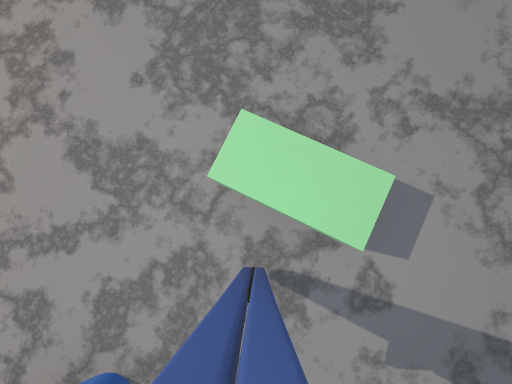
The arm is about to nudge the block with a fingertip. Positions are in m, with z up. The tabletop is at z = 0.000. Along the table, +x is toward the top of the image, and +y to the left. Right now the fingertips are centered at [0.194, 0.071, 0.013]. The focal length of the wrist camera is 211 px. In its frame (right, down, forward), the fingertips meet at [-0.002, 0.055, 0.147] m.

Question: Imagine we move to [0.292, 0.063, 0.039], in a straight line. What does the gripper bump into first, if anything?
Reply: The block

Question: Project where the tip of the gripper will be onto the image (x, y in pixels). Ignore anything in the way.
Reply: [263, 120]

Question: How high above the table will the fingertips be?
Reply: 0.039 m
